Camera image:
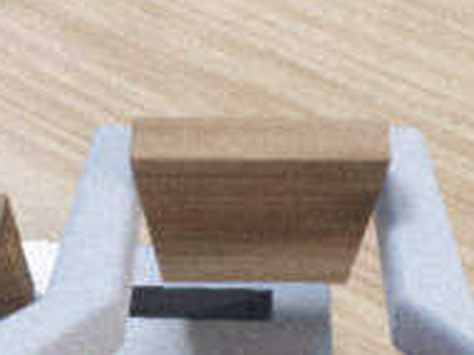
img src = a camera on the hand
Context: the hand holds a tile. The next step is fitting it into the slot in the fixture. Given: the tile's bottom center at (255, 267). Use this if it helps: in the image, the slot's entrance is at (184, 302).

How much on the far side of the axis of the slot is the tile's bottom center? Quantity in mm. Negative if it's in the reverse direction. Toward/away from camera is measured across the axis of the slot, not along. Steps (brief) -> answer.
Bottom at (255, 267), slot at (184, 302)
Gap along the axis ≈ 10.9 mm
Pushed straight in, it lands at (251, 290)
Its miss has a component of 15.9 px away from the camera
Scale that way ≈ 5.16 px/mm
Offset = 15.9 / 5.16 = 3.1 mm
=> 3.1
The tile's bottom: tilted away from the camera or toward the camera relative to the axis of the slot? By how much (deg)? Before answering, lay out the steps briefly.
If it were straight, the tile would be seen about 23° from end-on
It's seen about 15° from end-on
Its back end leans 23 - 15 = 8° toward the camera, so its bottom points away from the camera
=> Away, 8 degrees
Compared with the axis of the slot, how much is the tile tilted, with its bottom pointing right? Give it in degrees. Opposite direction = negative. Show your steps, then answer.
Bottom at (255, 267)
50 mm back along its center line: (259, 169)
If it were straight, that would be at (274, 124)
The difference has a component of 12.8 px left
At about 7.08 px/mm, that's 12.8 / 7.08 = 1.8 mm
Its back end leans asin(1.8 / 50) = 2° that way, so its bottom points right
=> 2
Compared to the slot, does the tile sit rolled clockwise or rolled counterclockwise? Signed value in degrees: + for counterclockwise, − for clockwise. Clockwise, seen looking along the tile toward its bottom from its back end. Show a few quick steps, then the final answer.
Across its bottom, its midline runs from (163, 266) to (345, 267)
Matched to the slot, that would run from (163, 265) to (345, 268)
So it's rolled about 1° counterclockwise
=> 1
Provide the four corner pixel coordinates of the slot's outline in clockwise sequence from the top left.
(97, 284), (273, 289), (273, 321), (92, 317)
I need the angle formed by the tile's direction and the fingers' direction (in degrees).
65 degrees
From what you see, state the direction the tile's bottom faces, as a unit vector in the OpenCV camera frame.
[-0.04, 0.53, 0.84]
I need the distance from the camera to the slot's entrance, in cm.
19.0 cm
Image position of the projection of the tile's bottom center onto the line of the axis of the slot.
(184, 280)
